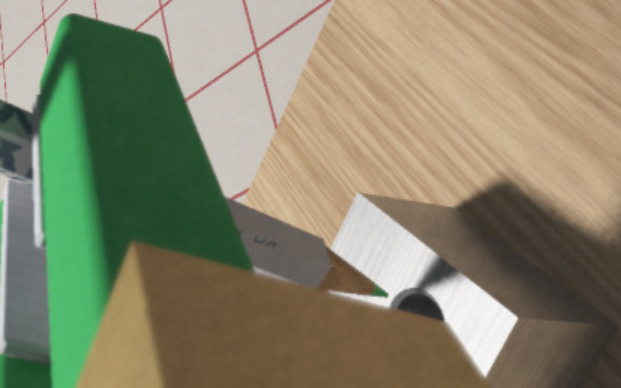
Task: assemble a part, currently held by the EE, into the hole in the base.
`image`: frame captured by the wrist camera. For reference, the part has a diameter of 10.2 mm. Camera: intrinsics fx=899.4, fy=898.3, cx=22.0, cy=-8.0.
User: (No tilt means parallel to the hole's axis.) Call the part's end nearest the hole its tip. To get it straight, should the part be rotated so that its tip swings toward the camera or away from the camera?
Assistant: Toward the camera
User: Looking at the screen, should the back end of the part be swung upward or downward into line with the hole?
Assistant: downward
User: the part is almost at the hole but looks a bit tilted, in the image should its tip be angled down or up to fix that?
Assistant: its tip should be angled up.
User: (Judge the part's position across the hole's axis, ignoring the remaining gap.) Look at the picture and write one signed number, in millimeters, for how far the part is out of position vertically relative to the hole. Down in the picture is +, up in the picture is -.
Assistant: -4.6 mm
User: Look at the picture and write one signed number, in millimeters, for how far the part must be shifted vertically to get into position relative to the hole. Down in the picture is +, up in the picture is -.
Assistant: +4.6 mm
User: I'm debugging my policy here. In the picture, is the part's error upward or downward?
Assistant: Upward
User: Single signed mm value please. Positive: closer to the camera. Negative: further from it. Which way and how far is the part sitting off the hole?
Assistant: -2.3
